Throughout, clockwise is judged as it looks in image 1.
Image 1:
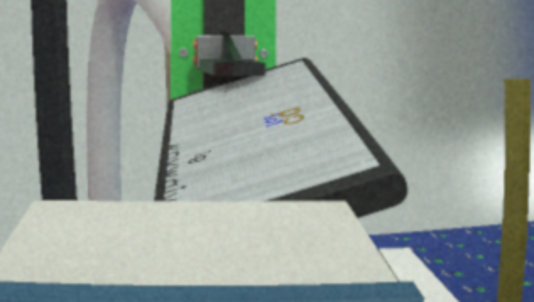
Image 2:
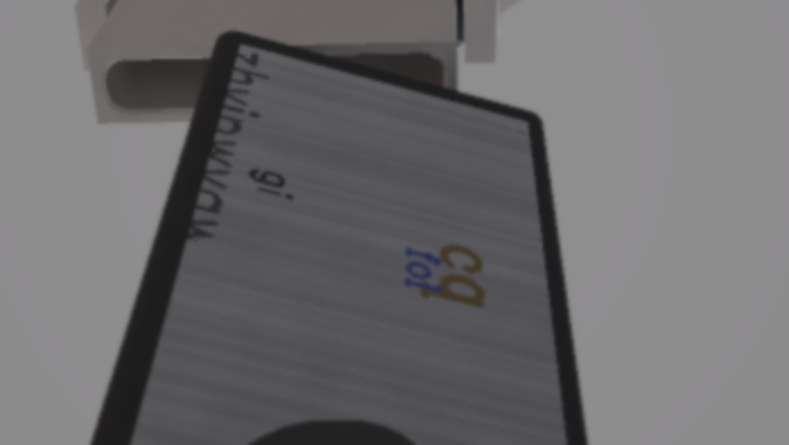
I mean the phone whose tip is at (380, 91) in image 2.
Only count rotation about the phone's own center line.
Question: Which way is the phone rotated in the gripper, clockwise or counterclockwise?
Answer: counterclockwise
